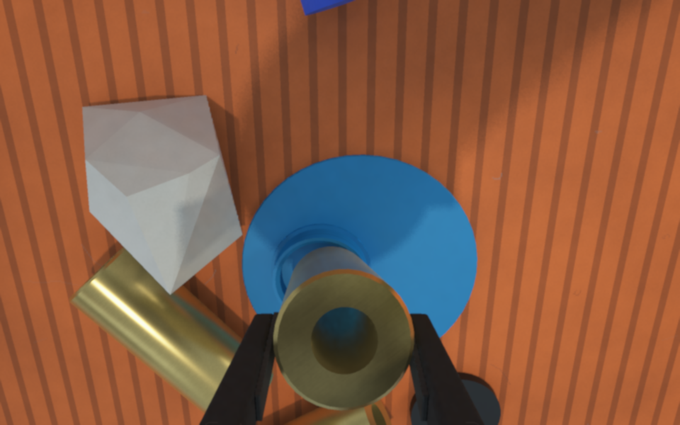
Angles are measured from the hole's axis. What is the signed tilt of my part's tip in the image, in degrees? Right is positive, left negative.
-2°
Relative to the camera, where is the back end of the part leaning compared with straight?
Toward the camera
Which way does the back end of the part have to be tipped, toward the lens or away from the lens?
Away from the lens
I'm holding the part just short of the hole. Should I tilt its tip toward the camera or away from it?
Toward the camera.
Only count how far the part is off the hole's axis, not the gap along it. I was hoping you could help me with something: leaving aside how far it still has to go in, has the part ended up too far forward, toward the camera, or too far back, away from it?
forward
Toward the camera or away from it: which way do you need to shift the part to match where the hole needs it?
Away
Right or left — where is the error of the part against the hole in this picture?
Right
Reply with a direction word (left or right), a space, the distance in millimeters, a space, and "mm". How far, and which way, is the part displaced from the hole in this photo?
right 5.0 mm
